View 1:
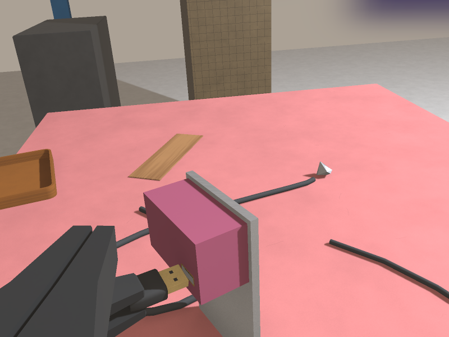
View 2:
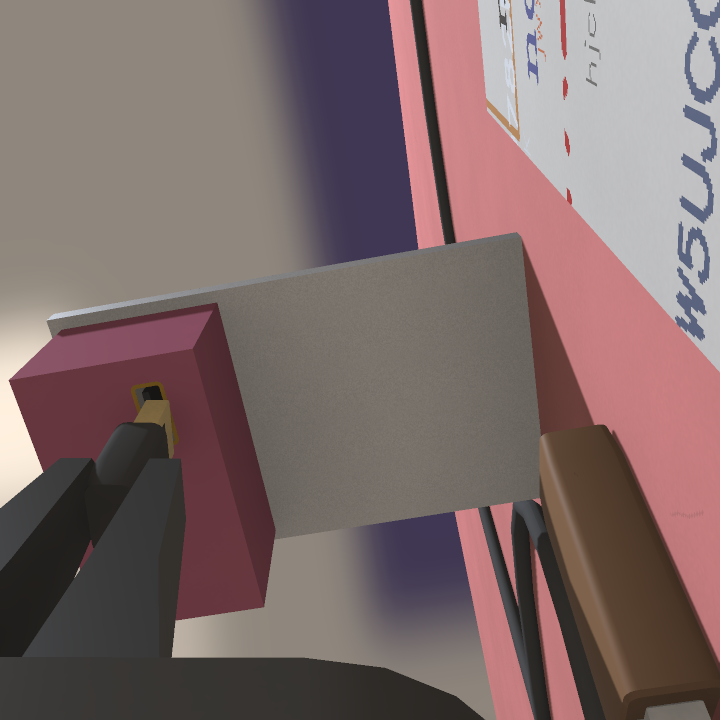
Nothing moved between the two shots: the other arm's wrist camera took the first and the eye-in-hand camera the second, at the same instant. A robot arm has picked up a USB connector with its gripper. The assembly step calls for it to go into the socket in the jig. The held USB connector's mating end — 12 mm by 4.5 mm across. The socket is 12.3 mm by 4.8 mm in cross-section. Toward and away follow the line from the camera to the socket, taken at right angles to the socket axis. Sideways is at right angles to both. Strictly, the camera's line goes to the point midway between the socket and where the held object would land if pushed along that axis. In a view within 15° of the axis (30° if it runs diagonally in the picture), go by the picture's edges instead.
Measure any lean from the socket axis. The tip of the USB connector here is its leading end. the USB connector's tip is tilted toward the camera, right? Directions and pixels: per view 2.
yes
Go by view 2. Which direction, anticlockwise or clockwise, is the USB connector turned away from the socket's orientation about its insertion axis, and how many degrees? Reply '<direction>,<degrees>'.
clockwise,11
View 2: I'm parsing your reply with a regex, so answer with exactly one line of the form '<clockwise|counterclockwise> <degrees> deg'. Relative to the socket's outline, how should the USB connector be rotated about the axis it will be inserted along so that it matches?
counterclockwise 11 deg
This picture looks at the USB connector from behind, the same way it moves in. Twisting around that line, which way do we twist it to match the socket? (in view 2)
Counterclockwise.
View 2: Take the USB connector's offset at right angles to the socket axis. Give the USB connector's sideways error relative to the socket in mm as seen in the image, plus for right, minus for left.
+1.9 mm
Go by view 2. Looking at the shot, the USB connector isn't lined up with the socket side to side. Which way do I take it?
Left
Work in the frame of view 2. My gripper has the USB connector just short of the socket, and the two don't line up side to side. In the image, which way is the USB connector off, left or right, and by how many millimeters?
Right, 1.9 mm
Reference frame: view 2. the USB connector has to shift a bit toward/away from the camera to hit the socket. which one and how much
toward, 1.0 mm
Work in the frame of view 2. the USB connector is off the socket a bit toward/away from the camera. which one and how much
away, 1.0 mm
